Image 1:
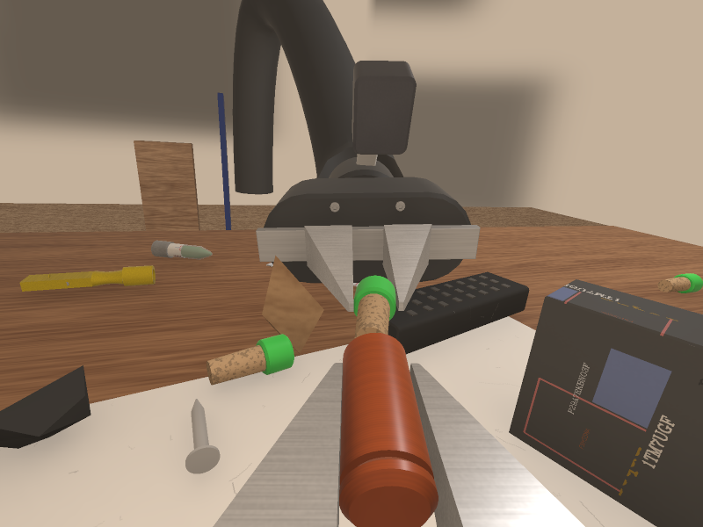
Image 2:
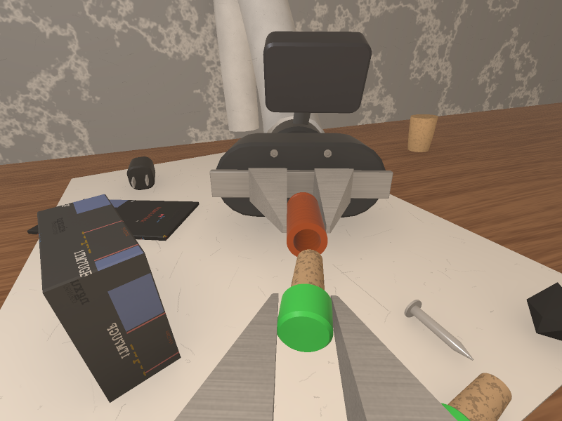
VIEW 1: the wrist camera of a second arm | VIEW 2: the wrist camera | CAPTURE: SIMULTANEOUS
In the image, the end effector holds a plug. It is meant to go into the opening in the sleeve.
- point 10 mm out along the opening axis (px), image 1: (372, 337)
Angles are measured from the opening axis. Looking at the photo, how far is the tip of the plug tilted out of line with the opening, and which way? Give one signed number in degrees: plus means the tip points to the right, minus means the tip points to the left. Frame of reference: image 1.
-6°
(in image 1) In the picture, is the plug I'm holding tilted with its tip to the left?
Yes
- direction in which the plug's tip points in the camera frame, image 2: [0.14, -0.44, 0.89]
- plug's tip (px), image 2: (309, 260)
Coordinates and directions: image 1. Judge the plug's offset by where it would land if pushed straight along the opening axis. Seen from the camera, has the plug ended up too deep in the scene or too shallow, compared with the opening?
Too deep
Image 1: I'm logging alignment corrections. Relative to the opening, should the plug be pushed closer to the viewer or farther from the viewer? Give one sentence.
It should be pushed closer to the viewer.
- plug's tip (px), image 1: (370, 341)
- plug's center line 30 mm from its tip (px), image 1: (375, 298)
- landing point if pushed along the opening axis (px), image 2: (307, 246)
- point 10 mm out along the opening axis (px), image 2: (308, 254)
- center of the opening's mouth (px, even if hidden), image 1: (374, 358)
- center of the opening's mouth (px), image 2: (307, 241)
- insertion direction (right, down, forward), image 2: [0.02, -0.40, 0.92]
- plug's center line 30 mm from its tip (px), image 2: (305, 321)
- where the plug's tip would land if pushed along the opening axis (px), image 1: (372, 365)
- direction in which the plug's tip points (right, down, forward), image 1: [-0.11, 0.36, -0.93]
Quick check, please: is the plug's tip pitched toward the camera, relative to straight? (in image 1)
Yes
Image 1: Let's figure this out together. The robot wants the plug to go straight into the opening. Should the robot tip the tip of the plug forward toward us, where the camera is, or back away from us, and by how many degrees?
Back away from us, 4 degrees.
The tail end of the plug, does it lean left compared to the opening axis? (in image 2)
yes
